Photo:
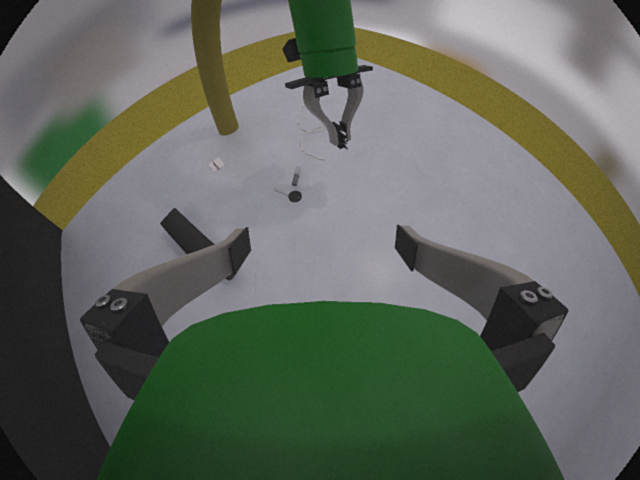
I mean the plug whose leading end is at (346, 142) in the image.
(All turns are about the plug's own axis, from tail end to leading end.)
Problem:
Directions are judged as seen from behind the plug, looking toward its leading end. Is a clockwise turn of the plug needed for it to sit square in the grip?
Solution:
No
